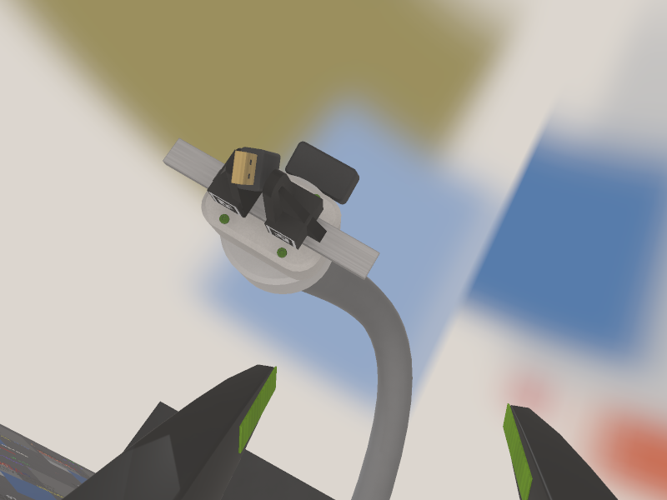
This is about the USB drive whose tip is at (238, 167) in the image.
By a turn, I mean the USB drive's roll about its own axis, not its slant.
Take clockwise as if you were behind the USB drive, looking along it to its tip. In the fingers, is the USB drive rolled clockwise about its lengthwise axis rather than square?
yes
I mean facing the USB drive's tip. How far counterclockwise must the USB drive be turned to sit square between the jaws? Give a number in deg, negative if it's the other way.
-19.9
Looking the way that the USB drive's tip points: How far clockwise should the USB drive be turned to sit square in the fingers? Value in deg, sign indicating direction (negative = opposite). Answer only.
-19.9
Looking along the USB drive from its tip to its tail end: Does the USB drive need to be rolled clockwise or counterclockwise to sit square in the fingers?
clockwise
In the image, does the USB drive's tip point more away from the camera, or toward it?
toward
